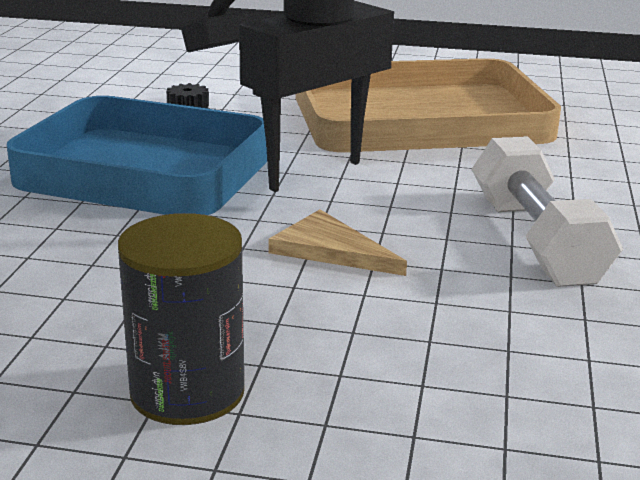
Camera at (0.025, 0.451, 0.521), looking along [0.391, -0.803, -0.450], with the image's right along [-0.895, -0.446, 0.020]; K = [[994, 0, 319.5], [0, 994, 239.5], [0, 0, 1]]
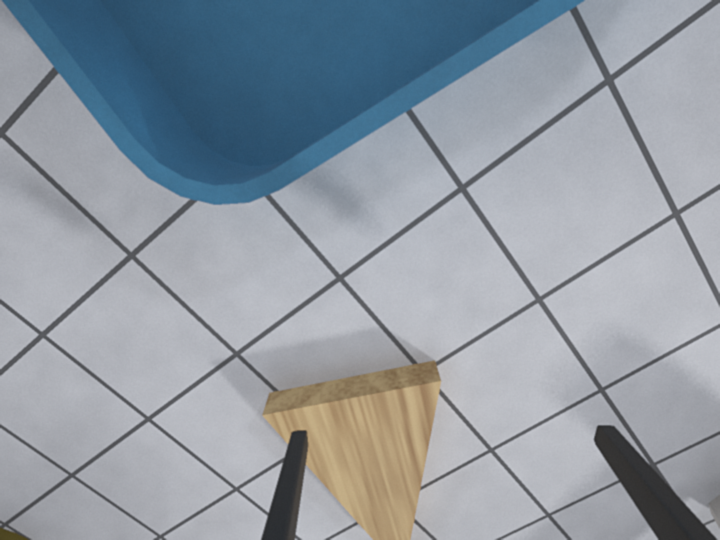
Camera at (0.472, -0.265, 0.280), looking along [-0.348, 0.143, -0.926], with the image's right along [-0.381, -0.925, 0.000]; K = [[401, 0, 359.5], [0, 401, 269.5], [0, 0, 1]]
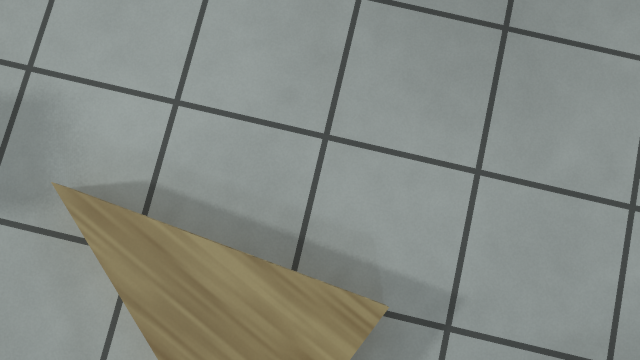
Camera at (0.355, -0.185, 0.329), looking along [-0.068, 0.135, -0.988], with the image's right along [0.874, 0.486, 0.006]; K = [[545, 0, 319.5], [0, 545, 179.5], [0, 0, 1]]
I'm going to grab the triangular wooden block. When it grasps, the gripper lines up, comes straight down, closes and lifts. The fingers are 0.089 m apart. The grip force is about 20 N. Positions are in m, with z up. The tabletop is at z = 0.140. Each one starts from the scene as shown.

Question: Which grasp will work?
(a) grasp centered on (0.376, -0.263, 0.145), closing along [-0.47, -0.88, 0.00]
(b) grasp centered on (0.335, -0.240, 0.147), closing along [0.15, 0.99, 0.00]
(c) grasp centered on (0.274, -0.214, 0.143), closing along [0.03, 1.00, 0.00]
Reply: (c)

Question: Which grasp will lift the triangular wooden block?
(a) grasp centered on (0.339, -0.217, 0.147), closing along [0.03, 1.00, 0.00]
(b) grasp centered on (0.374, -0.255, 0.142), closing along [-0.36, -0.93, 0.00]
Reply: (a)
